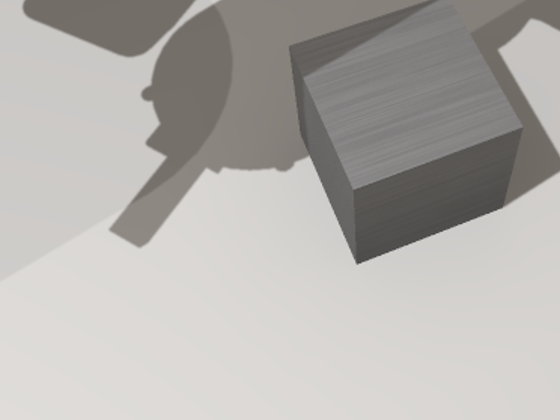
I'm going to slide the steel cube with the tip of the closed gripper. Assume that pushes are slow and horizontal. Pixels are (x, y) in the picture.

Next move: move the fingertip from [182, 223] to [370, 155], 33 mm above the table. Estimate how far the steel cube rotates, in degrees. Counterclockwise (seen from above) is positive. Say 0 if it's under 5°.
17
